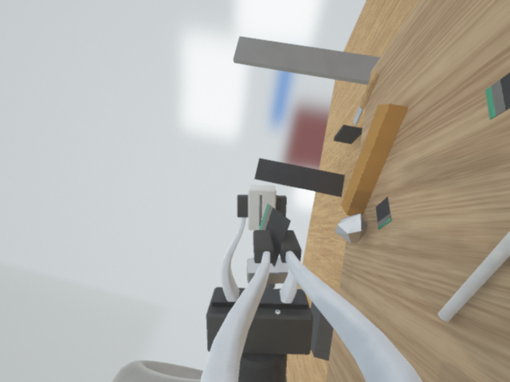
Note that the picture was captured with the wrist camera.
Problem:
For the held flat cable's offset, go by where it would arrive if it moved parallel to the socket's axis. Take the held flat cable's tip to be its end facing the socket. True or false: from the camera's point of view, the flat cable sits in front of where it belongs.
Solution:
True
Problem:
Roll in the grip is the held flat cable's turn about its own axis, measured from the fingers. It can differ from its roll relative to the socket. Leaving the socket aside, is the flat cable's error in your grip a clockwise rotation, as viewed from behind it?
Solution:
Yes
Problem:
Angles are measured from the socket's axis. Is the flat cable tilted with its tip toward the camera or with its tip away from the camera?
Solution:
It's tilted 4° with its tip away from the camera.
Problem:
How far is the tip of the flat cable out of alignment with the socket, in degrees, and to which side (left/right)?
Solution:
18 degrees, left
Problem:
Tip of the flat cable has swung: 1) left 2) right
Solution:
1
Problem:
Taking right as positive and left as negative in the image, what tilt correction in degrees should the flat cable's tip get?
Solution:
18°
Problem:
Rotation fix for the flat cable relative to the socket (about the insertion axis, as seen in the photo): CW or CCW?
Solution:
CCW
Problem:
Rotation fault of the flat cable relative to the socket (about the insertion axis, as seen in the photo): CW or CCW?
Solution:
CW
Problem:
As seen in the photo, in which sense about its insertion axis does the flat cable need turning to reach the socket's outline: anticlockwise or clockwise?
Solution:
anticlockwise
